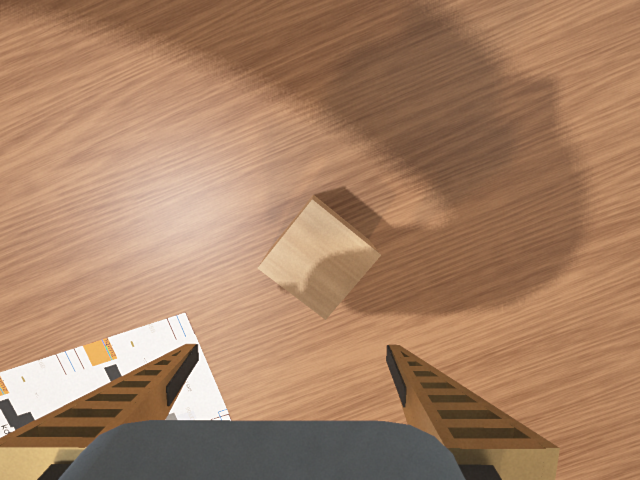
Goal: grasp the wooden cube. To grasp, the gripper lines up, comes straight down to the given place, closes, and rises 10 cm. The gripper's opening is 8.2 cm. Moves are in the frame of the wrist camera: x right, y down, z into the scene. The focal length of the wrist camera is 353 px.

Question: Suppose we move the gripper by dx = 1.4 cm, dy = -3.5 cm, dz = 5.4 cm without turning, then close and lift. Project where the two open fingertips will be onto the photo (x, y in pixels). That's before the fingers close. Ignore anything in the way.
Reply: [253, 262] and [392, 263]

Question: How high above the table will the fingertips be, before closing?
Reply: 2.0 cm

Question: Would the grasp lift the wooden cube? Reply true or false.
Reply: true

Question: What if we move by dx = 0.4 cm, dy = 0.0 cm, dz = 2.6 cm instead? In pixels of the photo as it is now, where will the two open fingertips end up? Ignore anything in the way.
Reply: [224, 335] and [385, 336]

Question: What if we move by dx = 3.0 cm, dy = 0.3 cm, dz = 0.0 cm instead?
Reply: [267, 358] and [454, 359]
